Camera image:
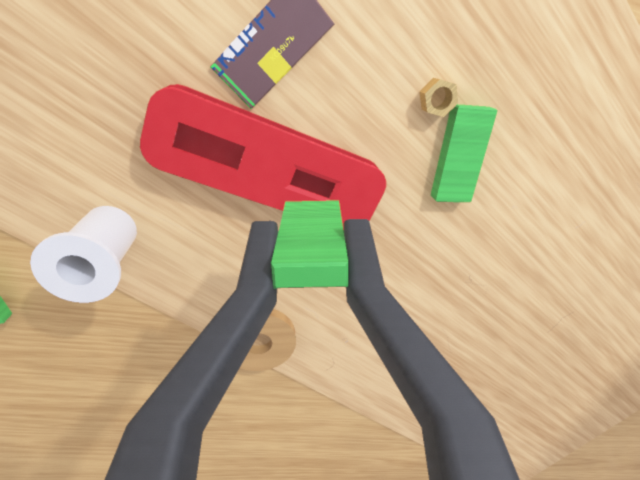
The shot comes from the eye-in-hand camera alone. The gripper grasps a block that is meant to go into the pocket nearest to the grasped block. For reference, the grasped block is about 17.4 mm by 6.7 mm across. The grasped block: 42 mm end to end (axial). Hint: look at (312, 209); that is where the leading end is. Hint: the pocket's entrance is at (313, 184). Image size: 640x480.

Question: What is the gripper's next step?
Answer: Swing the block's back end 5.8° right and 4.4° away from the camera, pivoting on its leading end. Roll it 24.1° clockwise, as seen from its back end. Shift the block 3 mm right and 4 mm away from the camera. Then guide it straight in.
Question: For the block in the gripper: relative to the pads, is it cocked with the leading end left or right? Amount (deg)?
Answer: 0.0°
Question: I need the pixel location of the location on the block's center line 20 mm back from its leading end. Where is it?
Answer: (311, 235)
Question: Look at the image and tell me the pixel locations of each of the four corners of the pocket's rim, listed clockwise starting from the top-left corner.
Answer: (296, 169), (336, 184), (329, 199), (289, 185)
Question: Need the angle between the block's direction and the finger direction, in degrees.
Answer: 29.8
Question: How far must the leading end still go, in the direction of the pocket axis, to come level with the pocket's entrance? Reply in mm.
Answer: 32 mm
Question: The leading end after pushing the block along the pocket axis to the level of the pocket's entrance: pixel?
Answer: (304, 177)
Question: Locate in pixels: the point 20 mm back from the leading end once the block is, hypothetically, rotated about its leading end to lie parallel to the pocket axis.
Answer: (319, 238)
